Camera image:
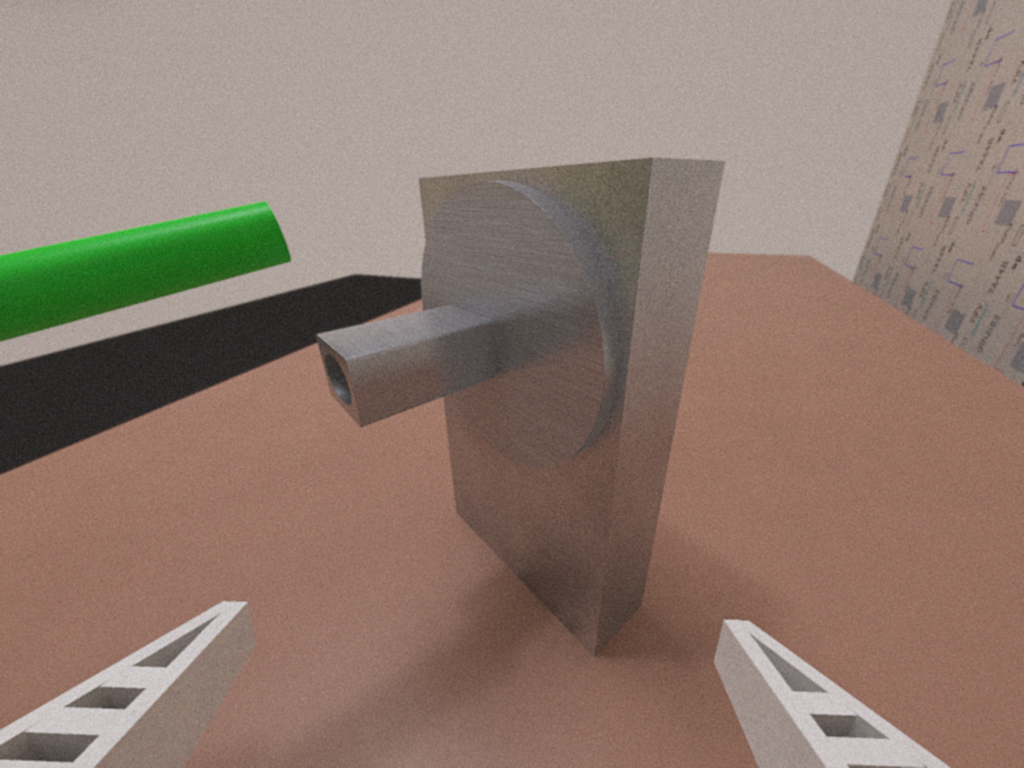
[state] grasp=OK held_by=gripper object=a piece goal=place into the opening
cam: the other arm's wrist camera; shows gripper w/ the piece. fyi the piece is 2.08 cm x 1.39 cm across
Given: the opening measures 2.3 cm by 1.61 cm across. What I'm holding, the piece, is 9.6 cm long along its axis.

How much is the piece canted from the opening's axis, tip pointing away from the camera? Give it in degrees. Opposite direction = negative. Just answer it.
-6

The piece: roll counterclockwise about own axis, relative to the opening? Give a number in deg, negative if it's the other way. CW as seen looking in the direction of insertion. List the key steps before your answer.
Across its tip, its midline runs from [264, 206] to [291, 259]
Matched to the opening, that would run from [265, 204] to [290, 260]
So it's rolled about 23° counterclockwise
Final answer: 23

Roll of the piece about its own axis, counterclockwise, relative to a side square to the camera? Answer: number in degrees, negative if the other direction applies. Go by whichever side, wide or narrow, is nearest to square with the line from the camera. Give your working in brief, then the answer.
Across its tip, its midline runs from [264, 206] to [291, 259]
Square to the camera, that would run from [264, 204] to [290, 260]
So it's rolled about 18° counterclockwise
Final answer: 18

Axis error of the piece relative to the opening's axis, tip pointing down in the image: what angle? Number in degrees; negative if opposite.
-8

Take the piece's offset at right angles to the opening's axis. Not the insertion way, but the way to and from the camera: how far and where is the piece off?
11.2 mm too close to the camera

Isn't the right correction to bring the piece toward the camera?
No

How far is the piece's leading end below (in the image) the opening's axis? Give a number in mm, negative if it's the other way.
-41.9

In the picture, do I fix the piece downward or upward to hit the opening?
Fix it downward in the picture.
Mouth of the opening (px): [337, 379]
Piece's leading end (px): [278, 233]
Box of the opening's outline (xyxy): [324, 353, 351, 405]
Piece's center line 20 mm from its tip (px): [186, 255]
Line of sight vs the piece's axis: 85°
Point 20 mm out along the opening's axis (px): [264, 400]
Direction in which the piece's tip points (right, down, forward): [0.80, -0.42, 0.44]
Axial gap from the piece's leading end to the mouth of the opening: 5.7 mm
